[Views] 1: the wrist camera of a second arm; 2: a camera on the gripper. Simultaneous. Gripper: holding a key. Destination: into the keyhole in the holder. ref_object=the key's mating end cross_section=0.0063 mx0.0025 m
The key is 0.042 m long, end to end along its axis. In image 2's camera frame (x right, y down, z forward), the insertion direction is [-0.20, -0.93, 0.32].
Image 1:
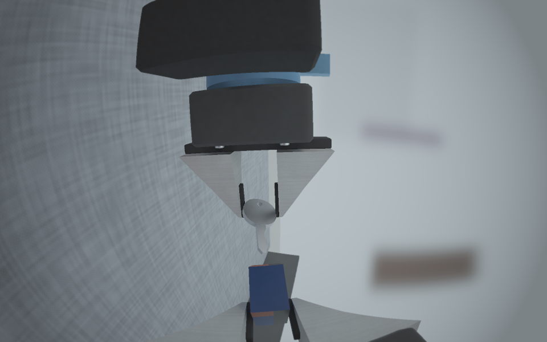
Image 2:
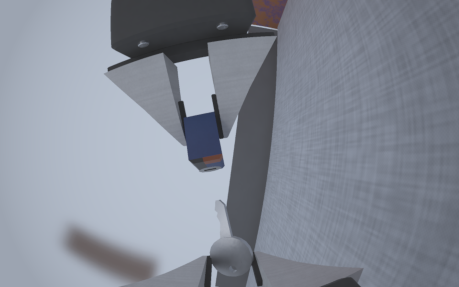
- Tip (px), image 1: (263, 253)
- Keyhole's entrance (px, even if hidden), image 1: (268, 281)
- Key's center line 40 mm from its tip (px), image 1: (258, 203)
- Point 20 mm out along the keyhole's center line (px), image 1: (265, 249)
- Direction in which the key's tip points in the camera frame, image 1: [0.12, 0.60, -0.79]
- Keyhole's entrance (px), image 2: (210, 169)
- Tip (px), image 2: (217, 200)
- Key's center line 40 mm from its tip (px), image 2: (234, 271)
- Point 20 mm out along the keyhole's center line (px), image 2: (217, 206)
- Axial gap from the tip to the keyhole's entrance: 17 mm
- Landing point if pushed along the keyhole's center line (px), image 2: (212, 168)
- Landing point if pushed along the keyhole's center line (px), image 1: (266, 280)
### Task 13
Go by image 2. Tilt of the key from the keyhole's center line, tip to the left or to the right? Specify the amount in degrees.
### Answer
Left, 1 degree
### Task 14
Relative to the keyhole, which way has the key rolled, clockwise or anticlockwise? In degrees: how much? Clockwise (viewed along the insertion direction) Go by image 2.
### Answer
Can't tell exactly from this view: somewhere between 5 degrees anticlockwise and 44 degrees anticlockwise. I'd look again from closer, or from another side.
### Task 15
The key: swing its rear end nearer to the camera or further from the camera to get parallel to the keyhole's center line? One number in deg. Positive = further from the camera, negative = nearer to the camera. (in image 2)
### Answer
2
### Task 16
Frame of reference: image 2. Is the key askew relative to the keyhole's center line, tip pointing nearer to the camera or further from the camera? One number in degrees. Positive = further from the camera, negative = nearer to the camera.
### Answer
2
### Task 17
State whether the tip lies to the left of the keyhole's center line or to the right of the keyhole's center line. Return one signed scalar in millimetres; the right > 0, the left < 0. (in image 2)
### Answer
1
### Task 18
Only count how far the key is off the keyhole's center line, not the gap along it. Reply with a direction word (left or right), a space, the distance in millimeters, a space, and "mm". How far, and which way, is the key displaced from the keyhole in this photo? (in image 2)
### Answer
right 1 mm
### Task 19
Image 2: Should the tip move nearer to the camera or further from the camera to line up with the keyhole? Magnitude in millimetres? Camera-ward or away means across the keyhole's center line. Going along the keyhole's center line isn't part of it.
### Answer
Further, 1 mm
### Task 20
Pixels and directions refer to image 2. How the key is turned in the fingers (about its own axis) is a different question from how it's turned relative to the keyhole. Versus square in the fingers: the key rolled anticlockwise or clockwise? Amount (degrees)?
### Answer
Can't tell exactly from this view: somewhere between 6 degrees anticlockwise and 45 degrees anticlockwise. A closer look or another angle would help.
